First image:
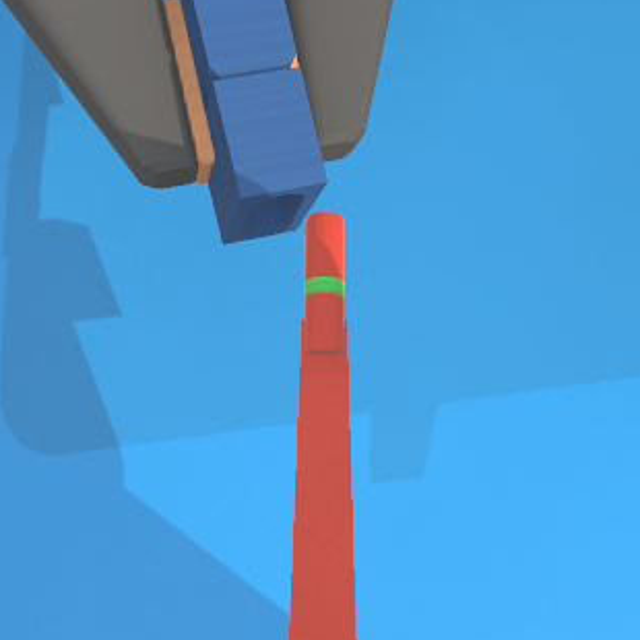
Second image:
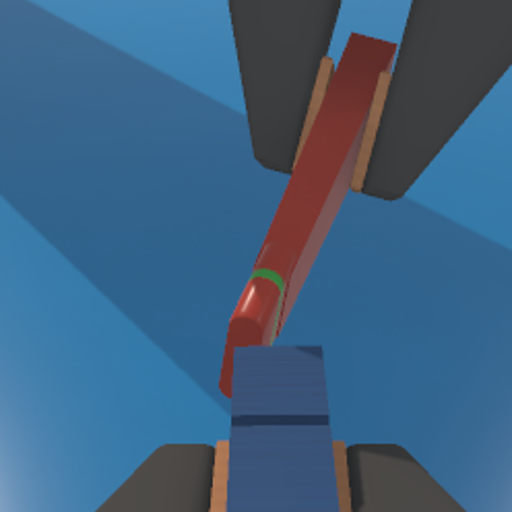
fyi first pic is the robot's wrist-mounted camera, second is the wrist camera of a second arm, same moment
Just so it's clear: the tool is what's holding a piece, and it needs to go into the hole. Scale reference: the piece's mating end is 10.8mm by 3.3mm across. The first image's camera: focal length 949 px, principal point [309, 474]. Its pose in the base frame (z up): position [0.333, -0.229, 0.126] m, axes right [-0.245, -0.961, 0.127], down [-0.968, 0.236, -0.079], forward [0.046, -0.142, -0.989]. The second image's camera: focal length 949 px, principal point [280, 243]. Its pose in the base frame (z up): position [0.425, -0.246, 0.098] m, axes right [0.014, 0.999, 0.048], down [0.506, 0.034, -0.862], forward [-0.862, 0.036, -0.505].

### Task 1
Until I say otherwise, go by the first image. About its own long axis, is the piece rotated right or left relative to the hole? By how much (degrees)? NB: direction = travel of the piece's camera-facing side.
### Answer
Left, 10°
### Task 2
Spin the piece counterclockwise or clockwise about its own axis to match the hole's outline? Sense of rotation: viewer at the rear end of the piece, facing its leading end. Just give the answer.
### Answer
Clockwise
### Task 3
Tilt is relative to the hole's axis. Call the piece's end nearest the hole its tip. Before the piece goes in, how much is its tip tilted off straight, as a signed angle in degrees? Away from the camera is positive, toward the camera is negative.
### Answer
+12°
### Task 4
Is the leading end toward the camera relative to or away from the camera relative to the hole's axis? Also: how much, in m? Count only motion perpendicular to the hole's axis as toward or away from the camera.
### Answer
Toward, 0.003 m
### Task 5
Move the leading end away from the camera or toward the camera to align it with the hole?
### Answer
Away
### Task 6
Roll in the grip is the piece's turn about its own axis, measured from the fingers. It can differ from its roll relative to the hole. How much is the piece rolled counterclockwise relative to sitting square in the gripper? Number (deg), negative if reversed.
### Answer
0
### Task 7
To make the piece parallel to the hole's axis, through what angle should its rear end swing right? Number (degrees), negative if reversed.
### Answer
13
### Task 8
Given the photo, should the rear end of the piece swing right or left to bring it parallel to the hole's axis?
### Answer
Right
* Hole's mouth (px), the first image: [271, 215]
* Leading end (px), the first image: [324, 236]
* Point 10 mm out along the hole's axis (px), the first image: [297, 324]
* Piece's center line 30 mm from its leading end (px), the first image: [322, 583]
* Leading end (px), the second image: [240, 360]
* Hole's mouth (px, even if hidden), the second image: [278, 417]
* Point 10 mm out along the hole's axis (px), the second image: [276, 356]
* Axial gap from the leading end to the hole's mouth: 0.004 m
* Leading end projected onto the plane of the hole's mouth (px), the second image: [239, 382]
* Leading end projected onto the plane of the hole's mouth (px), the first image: [314, 196]
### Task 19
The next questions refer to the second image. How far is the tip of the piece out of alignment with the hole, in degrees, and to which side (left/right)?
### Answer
16 degrees, left
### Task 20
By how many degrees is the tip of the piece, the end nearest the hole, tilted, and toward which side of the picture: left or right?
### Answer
16° to the left
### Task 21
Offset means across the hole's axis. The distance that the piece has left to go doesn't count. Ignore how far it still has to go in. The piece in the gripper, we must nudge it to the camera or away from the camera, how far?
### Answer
Away from the camera, 4 mm.
